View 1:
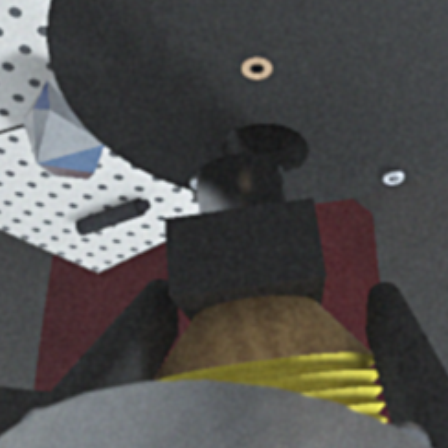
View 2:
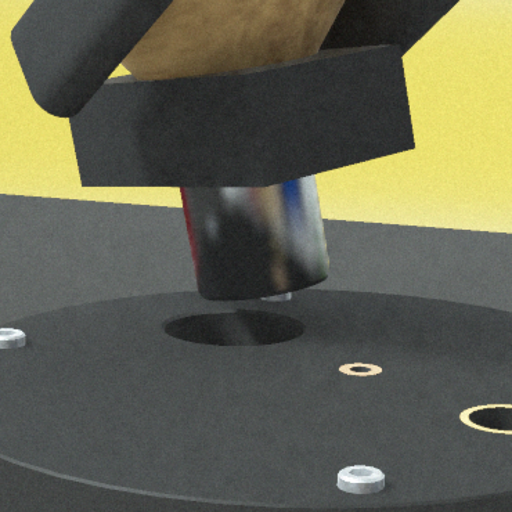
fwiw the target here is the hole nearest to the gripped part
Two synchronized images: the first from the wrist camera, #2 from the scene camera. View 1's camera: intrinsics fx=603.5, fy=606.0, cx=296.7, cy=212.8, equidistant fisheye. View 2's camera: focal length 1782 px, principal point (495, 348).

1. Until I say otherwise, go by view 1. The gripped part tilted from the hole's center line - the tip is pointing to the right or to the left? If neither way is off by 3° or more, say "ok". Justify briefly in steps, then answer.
Tip at (238, 172)
50 mm back along its center line: (260, 348)
If it were straight, that would be at (236, 341)
The difference has a component of 24.0 px to the right
At about 3.98 px/mm, that's 24.0 / 3.98 = 6.0 mm
Its tail end leans asin(6.0 / 50) = 7° that way, so its tip points to the left
Answer: Left
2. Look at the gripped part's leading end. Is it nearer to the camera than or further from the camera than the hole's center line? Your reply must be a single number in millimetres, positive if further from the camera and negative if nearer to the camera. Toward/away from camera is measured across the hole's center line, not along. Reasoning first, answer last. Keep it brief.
View 1: tip at (238, 172), hole at (264, 152)
View 2: tip at (265, 285), hole at (234, 327)
Let g be the gap along the axis, d the offset away from view 1's camera, and s the offset to the right in view 1
s ≈ -7.3 mm
In view 1 it looks 5.8 mm out along the axis: 0.8 g + 0.6 d + 0.02 s = 5.8
In view 2 it looks 5.6 mm across the axis (right is positive): -0.56 d - 0.83 s = 5.6
Solving: g = 6.8 mm, d = 0.8 mm
Answer: +0.8
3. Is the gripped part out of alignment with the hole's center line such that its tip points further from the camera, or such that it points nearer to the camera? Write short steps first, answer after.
If it were straight, the gripped part would be seen about 55° from end-on
It's seen about 64° from end-on
Its tail end leans 64 - 55 = 9° further from the camera, so its tip points nearer to the camera
Answer: Nearer
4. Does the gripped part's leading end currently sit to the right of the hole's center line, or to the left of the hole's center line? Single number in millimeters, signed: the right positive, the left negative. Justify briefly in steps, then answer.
Tip at (238, 172), hole at (264, 152)
Gap along the axis ≈ 6.7 mm
Pushed straight in, it lands at (239, 153)
Its miss has a component of 25.3 px to the left
Scale that way ≈ 3.45 px/mm
Offset = 25.3 / 3.45 = 7.3 mm
Answer: -7.3
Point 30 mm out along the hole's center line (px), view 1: (265, 244)
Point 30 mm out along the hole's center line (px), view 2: (236, 164)
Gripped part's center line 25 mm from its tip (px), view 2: (242, 151)
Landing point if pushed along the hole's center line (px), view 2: (264, 320)
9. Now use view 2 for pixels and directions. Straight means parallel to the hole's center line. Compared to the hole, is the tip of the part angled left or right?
Right.
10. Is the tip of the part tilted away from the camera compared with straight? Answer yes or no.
no
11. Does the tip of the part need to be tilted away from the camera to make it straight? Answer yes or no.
yes
